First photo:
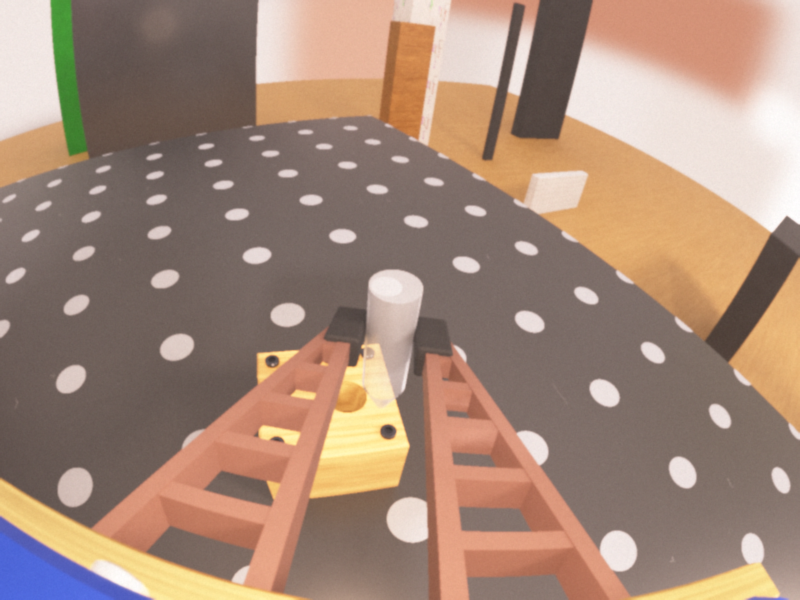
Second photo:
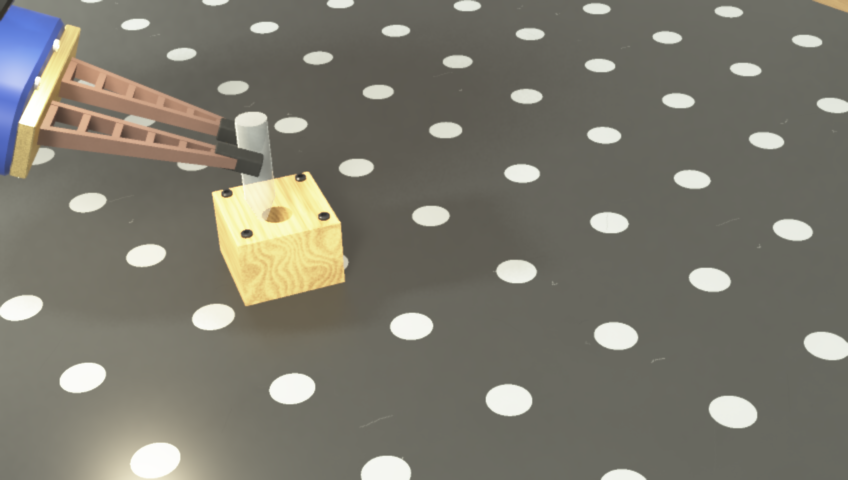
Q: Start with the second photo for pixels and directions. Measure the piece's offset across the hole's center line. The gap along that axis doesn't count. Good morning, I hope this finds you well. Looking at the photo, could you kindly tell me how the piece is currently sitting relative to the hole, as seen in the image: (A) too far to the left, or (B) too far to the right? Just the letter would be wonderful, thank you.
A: A

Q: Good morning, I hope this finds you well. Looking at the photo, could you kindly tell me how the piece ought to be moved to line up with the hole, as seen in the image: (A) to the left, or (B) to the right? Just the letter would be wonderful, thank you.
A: B

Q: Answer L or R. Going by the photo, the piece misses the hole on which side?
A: L

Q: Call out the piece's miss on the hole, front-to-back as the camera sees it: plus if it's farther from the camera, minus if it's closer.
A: -10.8 mm

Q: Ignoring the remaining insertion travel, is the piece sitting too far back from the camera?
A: No.
